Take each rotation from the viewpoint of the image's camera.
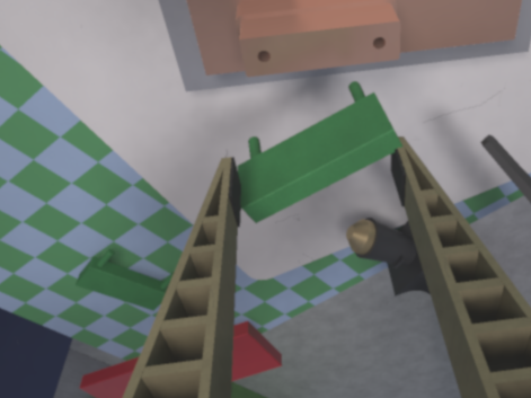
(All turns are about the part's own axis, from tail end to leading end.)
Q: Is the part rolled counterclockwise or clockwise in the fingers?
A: counterclockwise
